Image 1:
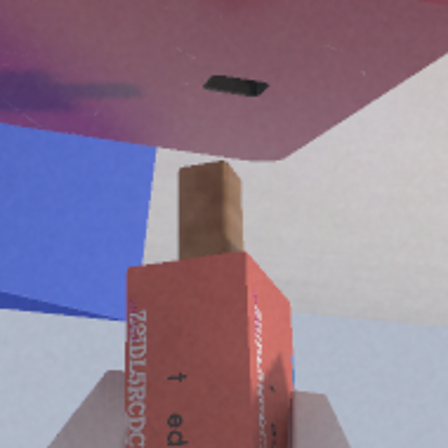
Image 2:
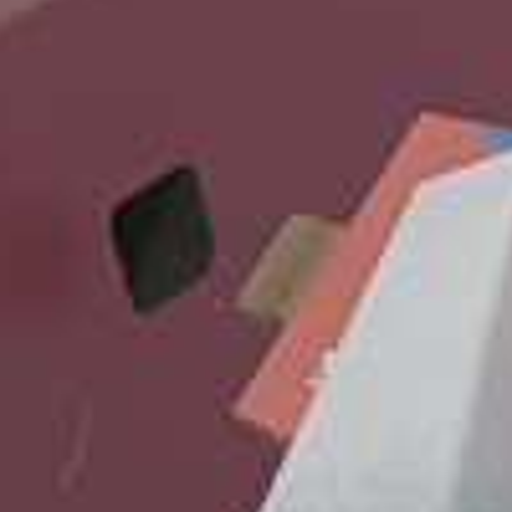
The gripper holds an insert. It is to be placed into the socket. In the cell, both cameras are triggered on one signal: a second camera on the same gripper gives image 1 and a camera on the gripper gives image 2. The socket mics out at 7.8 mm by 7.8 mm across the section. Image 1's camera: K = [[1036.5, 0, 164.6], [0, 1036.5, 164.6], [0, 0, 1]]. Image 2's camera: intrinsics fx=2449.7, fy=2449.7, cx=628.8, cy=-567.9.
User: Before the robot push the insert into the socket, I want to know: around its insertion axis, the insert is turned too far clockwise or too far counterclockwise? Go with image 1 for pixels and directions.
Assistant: Too far counterclockwise
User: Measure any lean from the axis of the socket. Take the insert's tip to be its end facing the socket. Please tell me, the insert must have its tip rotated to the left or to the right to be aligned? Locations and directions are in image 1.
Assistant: To the right.
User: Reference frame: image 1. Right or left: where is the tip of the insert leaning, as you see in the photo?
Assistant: left
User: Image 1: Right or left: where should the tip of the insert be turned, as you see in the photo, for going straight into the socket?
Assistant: right
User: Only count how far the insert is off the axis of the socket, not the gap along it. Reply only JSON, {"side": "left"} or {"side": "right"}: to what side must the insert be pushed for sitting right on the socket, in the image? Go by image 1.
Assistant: {"side": "right"}
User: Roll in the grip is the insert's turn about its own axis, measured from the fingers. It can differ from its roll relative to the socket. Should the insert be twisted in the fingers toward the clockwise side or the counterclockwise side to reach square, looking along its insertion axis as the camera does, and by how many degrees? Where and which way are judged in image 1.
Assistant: the clockwise side, 20 degrees
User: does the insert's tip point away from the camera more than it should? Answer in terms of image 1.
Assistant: yes
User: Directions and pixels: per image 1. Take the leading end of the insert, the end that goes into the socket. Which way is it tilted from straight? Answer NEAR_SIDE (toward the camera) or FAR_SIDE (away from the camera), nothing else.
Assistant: FAR_SIDE
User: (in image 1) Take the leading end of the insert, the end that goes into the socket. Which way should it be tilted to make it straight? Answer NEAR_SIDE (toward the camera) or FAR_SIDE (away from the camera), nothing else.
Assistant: NEAR_SIDE
